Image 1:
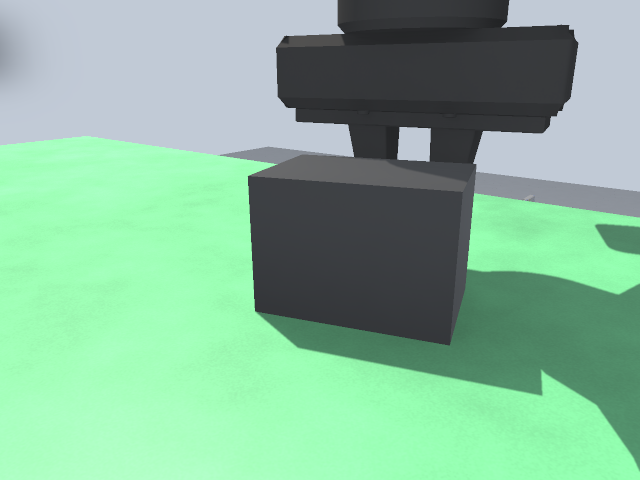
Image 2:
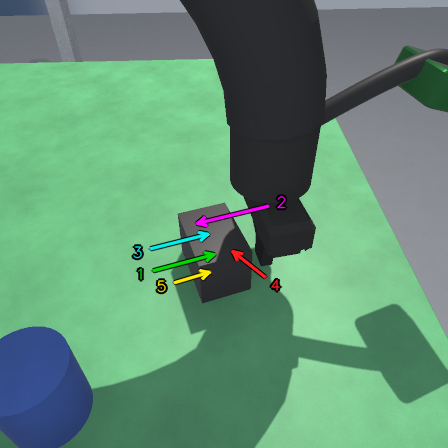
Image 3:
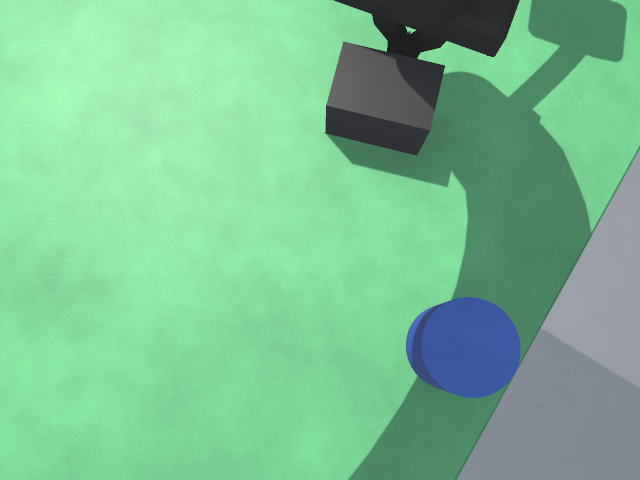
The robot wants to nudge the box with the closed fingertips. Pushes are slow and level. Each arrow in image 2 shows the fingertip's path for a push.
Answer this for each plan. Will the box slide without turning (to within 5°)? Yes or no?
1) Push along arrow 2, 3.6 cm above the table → No
